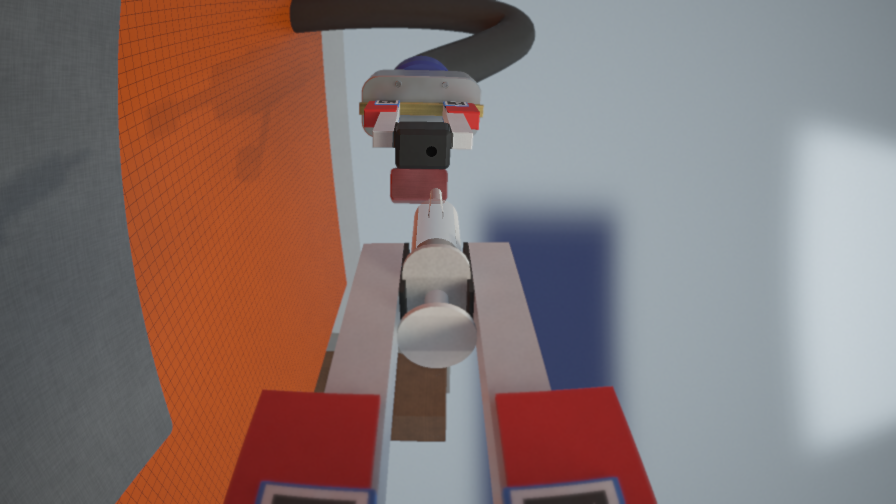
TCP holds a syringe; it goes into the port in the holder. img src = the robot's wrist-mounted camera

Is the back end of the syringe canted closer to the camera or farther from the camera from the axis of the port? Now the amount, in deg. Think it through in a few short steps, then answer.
If it were straight, the syringe would be seen about 21° from end-on
It's seen about 22° from end-on
Its back end leans 22 - 21 = 1° farther from the camera, so its tip points closer to the camera
Answer: 1 degree farther
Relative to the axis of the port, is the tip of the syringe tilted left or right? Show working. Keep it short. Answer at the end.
Tip at (435, 193)
50 mm back along its center line: (436, 260)
If it were straight, that would be at (442, 256)
The difference has a component of 6.9 px left
At about 3.59 px/mm, that's 6.9 / 3.59 = 1.9 mm
Its back end leans asin(1.9 / 50) = 2° that way, so its tip points right
Answer: right
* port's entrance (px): (431, 151)
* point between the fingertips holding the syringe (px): (436, 256)
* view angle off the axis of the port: 16 degrees
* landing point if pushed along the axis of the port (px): (431, 150)
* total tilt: 2 degrees
